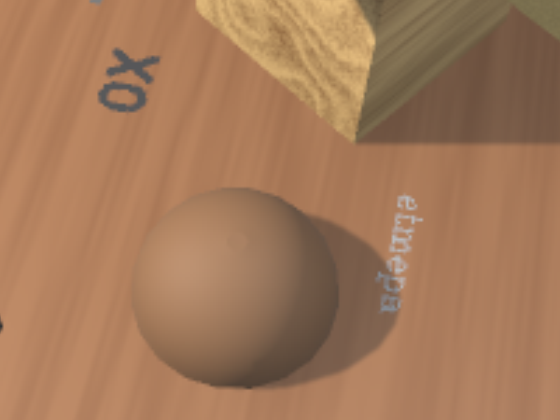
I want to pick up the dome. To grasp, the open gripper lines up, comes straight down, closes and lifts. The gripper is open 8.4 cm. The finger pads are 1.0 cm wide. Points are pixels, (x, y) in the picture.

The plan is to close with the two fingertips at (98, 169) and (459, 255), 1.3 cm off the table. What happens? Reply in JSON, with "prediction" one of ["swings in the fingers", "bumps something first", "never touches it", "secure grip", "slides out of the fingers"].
{"prediction": "slides out of the fingers"}
